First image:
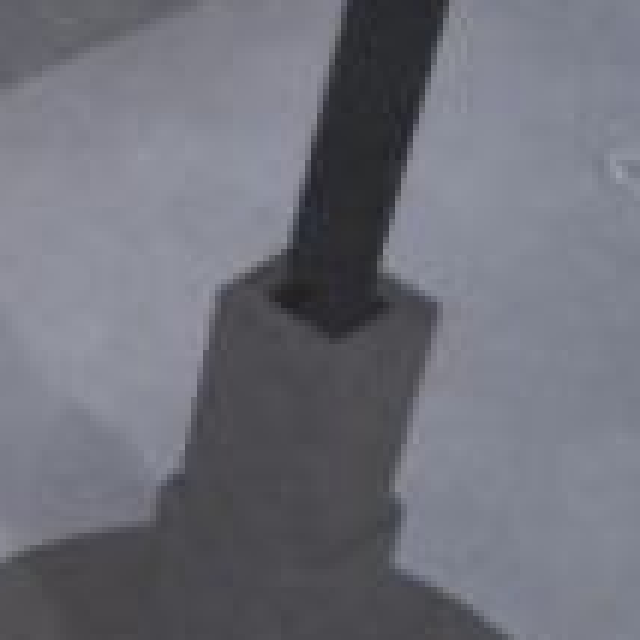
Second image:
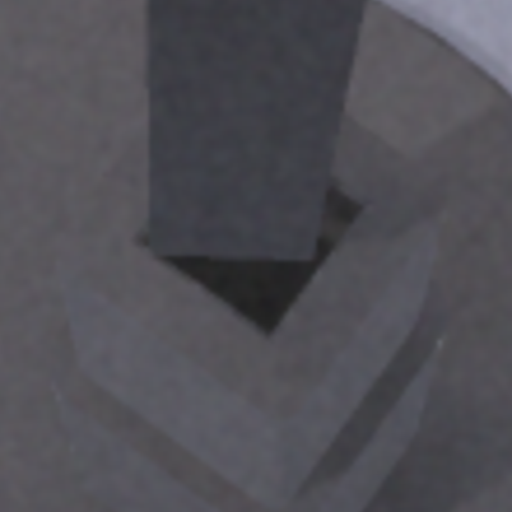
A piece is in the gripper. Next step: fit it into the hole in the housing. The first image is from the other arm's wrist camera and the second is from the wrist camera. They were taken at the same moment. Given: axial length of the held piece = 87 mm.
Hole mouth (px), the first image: (329, 300)
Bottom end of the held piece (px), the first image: (330, 261)
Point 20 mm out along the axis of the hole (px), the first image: (366, 142)
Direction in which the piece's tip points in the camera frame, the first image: [-0.10, 0.74, 0.67]
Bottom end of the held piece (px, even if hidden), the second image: (234, 181)
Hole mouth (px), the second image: (252, 222)
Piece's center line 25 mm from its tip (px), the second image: (246, 41)
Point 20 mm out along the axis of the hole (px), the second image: (255, 118)
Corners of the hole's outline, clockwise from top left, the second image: (235, 115), (364, 205), (270, 333), (140, 239)
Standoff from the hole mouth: 5.7 mm
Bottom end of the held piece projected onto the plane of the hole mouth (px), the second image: (233, 209)
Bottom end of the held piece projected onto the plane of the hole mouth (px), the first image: (320, 305)

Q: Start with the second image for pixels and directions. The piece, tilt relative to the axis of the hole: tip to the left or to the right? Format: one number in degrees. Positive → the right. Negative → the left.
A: -1.4

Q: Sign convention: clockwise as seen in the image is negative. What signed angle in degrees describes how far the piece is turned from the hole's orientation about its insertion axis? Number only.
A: 34.2

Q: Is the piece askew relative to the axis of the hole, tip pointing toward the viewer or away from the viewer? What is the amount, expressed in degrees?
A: Away, 0.8°

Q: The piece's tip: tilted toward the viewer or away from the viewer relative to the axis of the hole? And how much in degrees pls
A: Away, 0.8°

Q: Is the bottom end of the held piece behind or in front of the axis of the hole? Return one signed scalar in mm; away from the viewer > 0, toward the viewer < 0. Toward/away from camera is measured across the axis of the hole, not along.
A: 0.8

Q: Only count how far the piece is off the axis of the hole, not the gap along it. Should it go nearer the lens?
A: Yes

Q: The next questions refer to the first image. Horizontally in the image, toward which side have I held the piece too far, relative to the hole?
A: The left.

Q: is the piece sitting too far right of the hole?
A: no
